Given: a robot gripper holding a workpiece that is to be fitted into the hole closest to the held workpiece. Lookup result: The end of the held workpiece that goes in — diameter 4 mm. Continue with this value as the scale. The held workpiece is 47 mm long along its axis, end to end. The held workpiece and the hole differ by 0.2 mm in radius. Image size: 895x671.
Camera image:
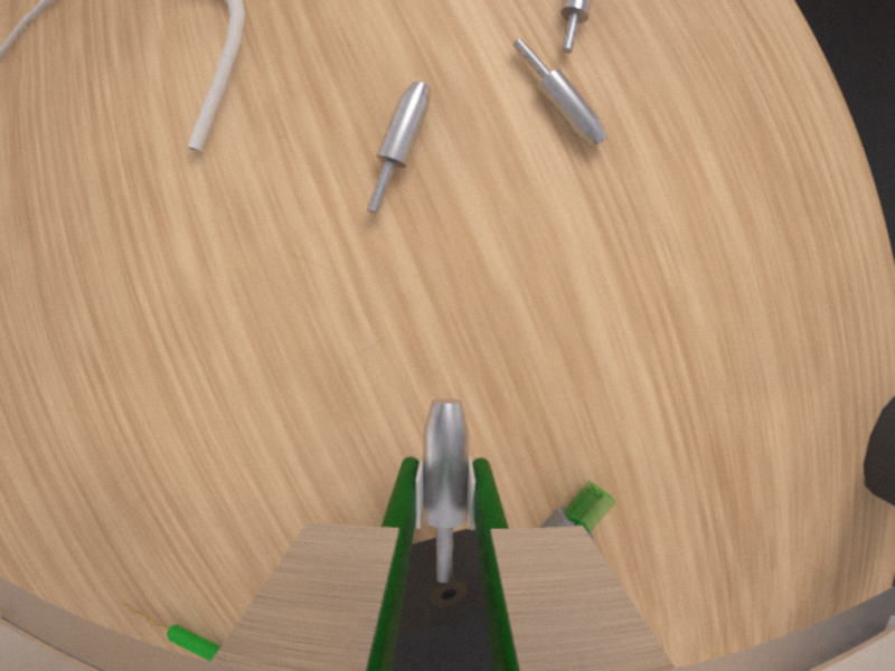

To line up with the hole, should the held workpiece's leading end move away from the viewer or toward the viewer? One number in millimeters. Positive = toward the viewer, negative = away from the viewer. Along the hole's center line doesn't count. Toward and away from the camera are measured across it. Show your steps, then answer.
Tip at (444, 580), hole at (449, 593)
Gap along the axis ≈ 4.9 mm
Pushed straight in, it lands at (450, 594)
Its miss has a component of 0.8 px toward the viewer
Scale that way ≈ 2.24 px/mm
Offset = 0.8 / 2.24 = 0.4 mm
So: -0.4
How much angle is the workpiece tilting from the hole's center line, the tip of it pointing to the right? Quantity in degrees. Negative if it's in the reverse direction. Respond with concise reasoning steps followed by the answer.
Tip at (444, 580)
30 mm back along its center line: (445, 471)
If it were straight, that would be at (399, 482)
The difference has a component of 46.7 px to the right
At about 4.34 px/mm, that's 46.7 / 4.34 = 10.8 mm
Its tail end leans asin(10.8 / 30) = 21° that way, so its tip points to the left
So: -21
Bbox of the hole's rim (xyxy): [441, 588, 457, 599]
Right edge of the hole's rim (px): (456, 590)
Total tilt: 21°
